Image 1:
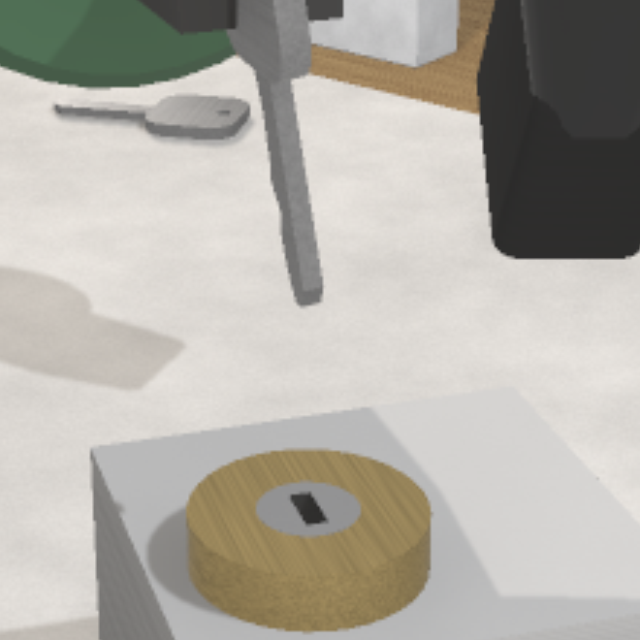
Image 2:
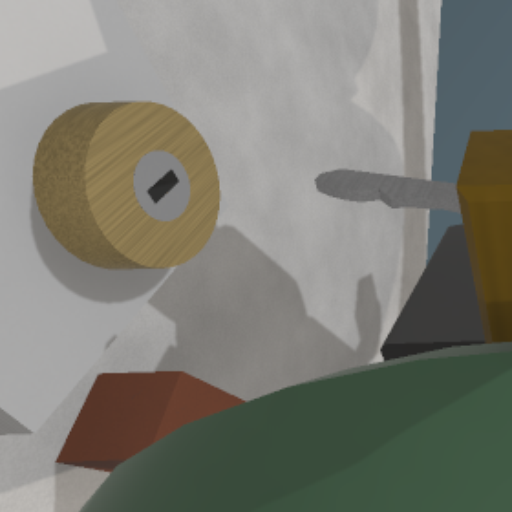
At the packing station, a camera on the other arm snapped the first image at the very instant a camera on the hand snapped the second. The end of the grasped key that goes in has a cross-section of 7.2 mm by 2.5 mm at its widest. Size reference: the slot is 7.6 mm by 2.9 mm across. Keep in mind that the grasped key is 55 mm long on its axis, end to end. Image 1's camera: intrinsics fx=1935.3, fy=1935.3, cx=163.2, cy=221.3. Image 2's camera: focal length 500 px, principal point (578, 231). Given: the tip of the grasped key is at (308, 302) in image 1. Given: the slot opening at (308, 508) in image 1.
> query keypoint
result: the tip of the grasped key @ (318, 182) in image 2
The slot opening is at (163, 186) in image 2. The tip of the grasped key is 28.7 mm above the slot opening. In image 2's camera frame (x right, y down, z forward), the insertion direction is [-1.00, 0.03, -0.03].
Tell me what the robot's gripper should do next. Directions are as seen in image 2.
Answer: Swing the grasped key's tail end 8.8° up in the image, pivoting on its tip. Then push it straight in.
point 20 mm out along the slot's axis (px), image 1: (308, 366)
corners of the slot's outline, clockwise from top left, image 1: (288, 495), (310, 492), (328, 522), (306, 525)
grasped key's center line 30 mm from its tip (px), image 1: (269, 64)
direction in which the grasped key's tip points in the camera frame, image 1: [0.17, 0.93, 0.33]
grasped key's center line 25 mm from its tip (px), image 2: (451, 199)
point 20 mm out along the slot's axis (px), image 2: (272, 183)
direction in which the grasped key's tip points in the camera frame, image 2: [-0.99, -0.13, -0.04]
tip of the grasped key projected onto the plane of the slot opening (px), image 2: (163, 186)
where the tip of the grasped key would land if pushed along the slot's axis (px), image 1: (308, 508)
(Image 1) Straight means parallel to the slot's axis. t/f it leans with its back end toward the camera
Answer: false
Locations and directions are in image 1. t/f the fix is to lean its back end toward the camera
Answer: true
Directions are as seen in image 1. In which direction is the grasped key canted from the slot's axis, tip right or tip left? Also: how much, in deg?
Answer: right, 8.5°
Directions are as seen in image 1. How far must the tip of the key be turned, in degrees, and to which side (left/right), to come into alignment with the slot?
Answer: 8.5 degrees, left
